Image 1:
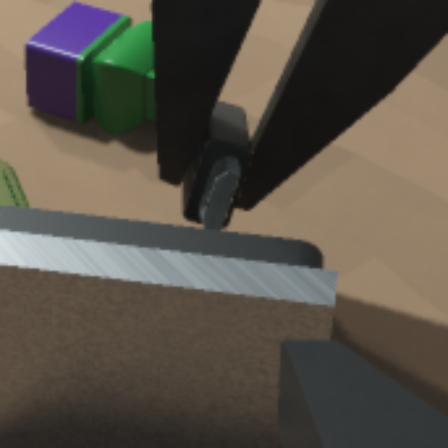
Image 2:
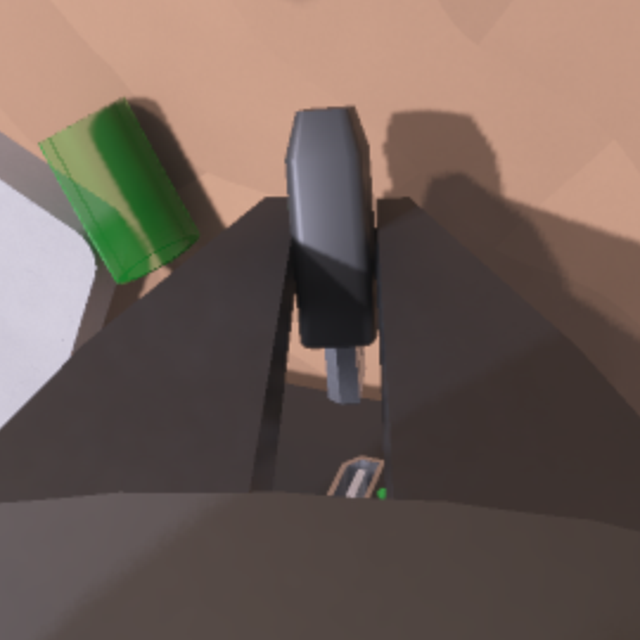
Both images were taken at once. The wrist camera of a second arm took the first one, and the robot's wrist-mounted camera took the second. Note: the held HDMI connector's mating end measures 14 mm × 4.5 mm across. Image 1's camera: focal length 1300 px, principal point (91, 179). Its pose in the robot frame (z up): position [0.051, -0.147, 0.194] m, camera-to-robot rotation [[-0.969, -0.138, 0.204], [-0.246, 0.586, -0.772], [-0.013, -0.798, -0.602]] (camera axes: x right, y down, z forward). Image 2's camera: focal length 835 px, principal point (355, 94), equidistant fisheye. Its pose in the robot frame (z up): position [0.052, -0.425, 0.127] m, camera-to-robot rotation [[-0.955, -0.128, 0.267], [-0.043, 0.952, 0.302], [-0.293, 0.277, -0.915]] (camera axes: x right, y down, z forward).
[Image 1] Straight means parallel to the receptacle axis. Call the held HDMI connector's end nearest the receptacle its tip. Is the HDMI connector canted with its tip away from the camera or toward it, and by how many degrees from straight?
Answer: Tip toward the camera, 15°

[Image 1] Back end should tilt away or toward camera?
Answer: toward

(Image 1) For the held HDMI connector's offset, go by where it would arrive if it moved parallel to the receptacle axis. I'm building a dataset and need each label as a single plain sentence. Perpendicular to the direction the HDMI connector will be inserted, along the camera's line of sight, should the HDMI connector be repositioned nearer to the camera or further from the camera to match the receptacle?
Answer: It should be repositioned further from the camera.

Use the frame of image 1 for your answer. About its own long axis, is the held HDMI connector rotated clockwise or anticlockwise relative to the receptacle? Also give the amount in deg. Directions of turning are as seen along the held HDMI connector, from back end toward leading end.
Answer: anticlockwise, 14 deg

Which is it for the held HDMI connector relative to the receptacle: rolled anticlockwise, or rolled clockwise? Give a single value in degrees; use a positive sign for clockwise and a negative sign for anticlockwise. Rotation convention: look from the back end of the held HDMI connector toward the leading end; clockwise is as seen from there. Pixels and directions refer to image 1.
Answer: -14

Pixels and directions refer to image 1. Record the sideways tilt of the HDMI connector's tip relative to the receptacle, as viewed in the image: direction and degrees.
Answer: Right, 7°

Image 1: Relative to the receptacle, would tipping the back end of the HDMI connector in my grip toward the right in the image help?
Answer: Yes
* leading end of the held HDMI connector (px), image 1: (219, 203)
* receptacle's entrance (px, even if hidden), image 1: (203, 282)
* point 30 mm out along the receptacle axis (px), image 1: (223, 187)
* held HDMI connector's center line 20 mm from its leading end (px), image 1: (215, 165)
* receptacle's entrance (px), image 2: (352, 488)
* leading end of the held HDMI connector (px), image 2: (347, 387)
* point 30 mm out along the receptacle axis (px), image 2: (351, 336)
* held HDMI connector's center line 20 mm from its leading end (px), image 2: (337, 253)
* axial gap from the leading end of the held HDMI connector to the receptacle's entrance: 22 mm
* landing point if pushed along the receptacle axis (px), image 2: (348, 495)
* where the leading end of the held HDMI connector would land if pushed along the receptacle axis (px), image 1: (204, 275)

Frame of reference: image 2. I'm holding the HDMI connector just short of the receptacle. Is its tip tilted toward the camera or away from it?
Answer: Toward the camera.

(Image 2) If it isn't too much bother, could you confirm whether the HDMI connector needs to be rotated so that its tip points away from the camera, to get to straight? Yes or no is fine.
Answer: Yes
